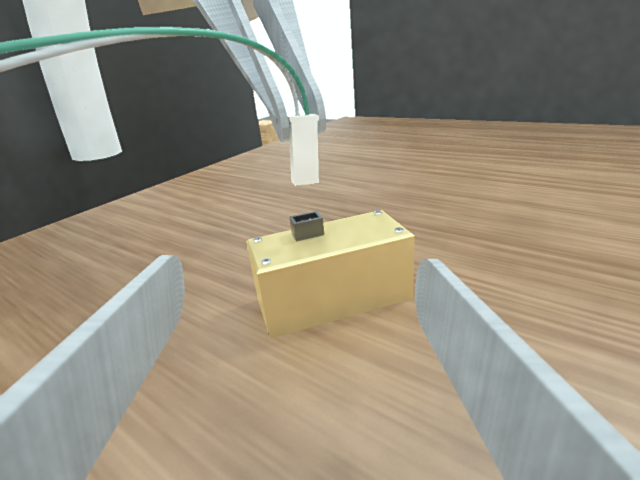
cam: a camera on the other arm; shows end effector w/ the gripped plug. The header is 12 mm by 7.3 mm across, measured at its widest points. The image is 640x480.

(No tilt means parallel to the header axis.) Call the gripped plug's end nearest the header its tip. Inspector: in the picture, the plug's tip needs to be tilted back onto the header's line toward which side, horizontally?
Right
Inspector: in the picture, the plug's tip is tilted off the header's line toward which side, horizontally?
Left
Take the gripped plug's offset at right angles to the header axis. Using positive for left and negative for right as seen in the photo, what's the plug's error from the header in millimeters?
-1.5 mm
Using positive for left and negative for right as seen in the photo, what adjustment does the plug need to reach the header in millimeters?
+1.5 mm
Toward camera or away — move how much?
5.5 mm away from the camera.
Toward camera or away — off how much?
5.5 mm toward the camera.
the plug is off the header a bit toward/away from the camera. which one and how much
toward, 5.5 mm
